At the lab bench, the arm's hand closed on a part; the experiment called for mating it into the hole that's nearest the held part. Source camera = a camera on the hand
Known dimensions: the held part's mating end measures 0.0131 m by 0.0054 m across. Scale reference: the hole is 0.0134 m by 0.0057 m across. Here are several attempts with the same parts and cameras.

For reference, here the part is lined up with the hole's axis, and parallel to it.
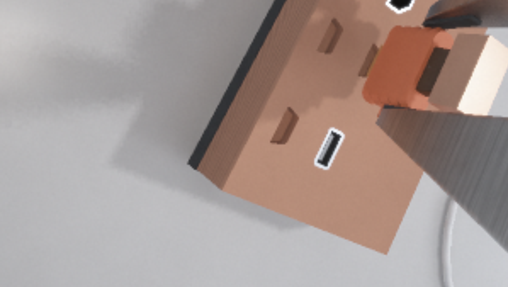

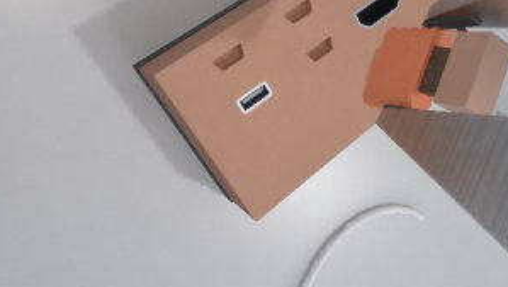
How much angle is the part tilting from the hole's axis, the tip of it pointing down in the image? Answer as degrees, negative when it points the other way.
2
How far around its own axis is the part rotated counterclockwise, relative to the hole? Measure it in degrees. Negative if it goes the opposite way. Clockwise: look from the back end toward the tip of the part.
32
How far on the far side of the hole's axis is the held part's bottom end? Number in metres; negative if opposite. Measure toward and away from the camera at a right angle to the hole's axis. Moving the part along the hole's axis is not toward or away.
-0.0010
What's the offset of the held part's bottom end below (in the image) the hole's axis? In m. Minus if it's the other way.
0.0031
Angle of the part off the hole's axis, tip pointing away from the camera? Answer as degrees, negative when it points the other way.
-3

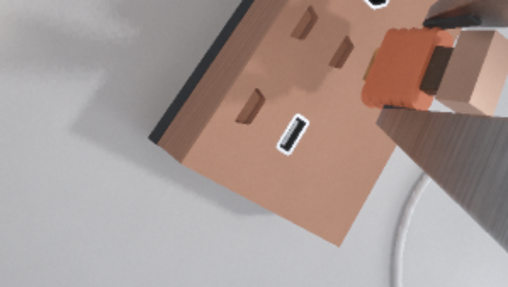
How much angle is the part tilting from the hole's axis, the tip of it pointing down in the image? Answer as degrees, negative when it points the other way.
5
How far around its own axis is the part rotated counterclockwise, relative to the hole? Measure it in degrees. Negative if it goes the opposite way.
6
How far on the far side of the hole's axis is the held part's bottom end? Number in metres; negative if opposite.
0.0051
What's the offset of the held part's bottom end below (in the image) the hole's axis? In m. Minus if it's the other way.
0.0026
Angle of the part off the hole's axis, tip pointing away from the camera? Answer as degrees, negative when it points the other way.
-2

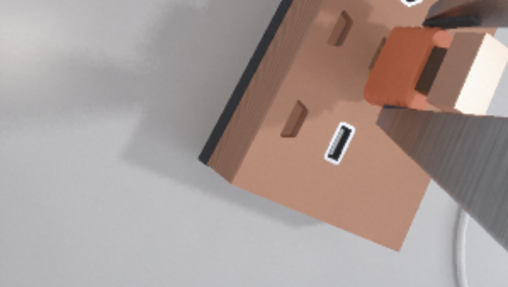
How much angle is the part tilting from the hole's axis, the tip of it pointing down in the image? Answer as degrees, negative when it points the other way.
0
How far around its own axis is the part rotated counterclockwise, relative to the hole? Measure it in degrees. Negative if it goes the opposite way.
1
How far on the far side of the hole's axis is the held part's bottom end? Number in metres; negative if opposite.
-0.0010
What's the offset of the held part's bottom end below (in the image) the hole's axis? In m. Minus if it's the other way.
0.0031
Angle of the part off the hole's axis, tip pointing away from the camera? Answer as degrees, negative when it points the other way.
0

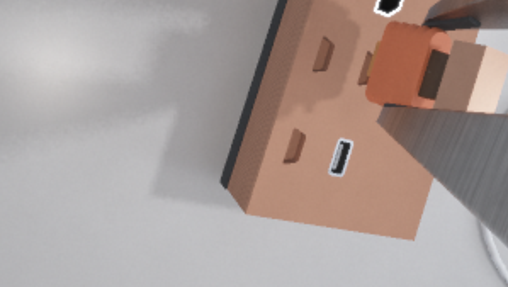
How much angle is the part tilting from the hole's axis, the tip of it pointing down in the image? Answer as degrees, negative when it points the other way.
-1
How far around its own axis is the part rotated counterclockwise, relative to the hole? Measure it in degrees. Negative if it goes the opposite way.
0
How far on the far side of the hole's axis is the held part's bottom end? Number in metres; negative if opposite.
-0.0033
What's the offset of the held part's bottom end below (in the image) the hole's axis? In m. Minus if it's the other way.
-0.0043
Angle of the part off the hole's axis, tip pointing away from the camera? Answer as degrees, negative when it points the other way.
-7

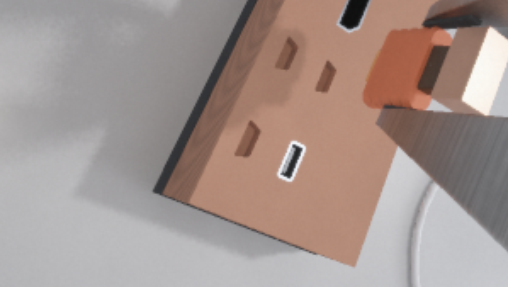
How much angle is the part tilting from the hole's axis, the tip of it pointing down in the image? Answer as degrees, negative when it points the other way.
-5
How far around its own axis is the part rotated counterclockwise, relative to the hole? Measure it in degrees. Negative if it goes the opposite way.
1
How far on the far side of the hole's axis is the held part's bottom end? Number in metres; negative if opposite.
0.0045
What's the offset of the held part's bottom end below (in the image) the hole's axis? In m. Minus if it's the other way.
-0.0015
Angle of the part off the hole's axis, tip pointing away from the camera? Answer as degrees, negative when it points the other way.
3

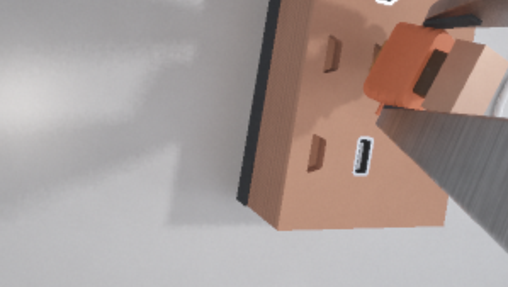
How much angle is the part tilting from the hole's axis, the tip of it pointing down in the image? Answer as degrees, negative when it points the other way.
-5
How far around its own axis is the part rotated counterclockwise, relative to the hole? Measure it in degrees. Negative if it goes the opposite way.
-19
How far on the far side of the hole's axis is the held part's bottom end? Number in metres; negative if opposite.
-0.0006
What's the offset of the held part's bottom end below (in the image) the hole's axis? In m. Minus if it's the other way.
-0.0017
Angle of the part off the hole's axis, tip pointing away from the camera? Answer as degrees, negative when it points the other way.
3

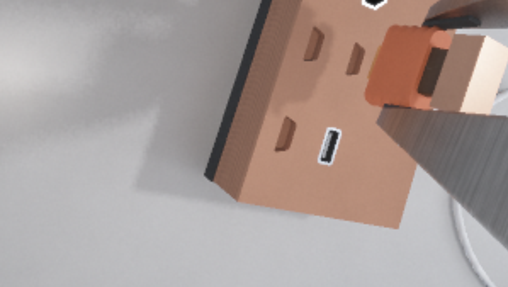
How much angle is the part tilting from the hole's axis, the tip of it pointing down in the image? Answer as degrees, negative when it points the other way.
0
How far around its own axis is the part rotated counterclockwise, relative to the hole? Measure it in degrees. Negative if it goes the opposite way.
-4
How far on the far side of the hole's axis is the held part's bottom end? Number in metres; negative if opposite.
-0.0023
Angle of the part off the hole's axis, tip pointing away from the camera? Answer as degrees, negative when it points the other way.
0
